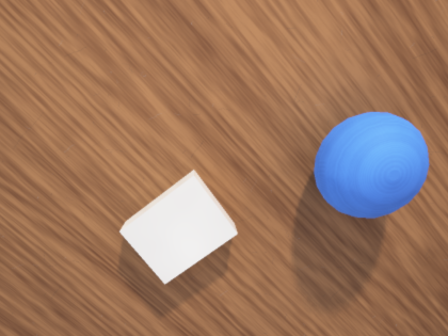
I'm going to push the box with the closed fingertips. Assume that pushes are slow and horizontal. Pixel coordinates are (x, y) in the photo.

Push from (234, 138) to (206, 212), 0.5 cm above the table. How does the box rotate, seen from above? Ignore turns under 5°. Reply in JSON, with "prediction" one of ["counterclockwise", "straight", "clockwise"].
{"prediction": "clockwise"}
